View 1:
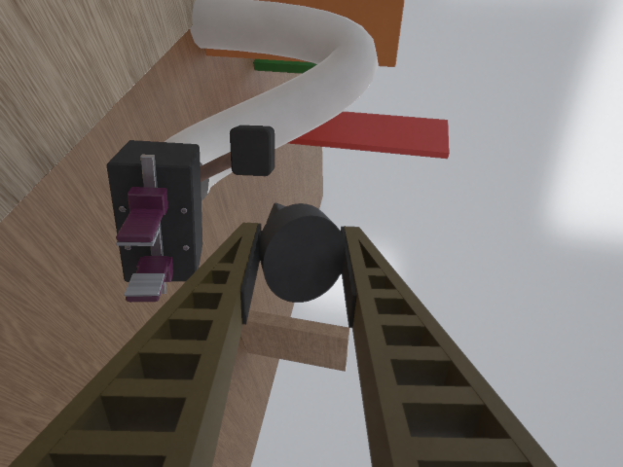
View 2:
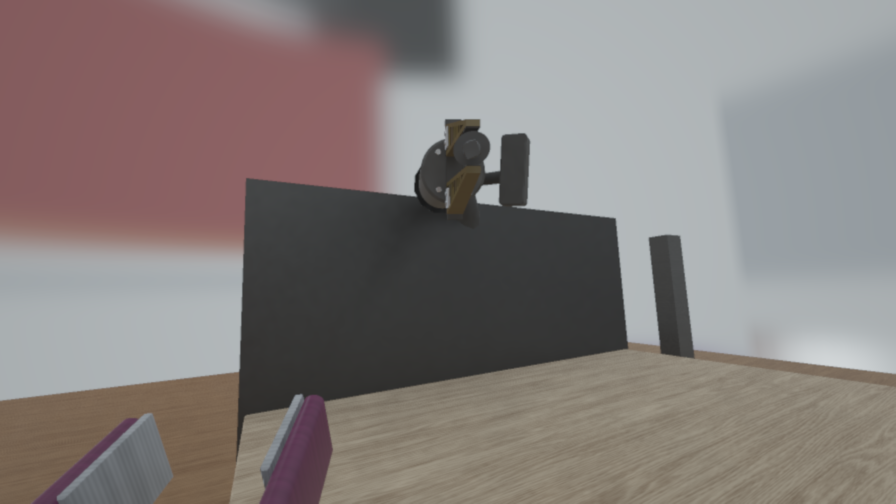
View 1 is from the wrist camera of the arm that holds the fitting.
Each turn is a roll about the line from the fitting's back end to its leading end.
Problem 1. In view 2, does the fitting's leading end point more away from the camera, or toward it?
Toward
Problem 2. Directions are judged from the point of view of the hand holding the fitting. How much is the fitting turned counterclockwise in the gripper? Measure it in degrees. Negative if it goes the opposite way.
-21.2
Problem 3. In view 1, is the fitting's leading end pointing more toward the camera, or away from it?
Away
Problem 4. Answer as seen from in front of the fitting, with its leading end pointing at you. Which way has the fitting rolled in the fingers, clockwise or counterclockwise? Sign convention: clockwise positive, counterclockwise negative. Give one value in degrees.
-21.2
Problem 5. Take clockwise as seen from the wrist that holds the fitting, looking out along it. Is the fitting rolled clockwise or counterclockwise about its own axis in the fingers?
Clockwise
